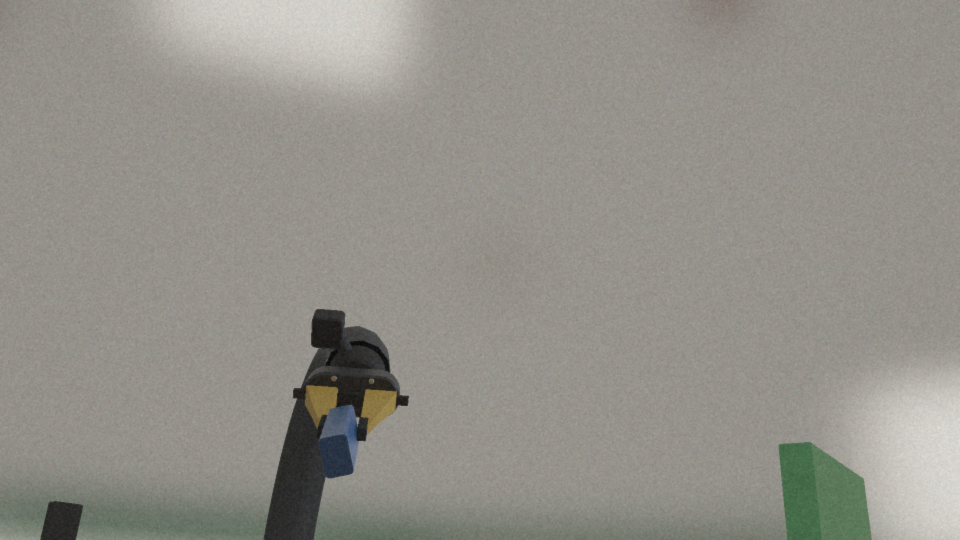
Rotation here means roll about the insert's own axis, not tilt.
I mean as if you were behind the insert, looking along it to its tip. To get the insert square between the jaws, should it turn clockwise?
No

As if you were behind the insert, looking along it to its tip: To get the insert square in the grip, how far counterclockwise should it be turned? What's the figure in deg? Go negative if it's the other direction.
+16

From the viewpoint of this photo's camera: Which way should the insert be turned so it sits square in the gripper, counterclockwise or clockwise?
Clockwise
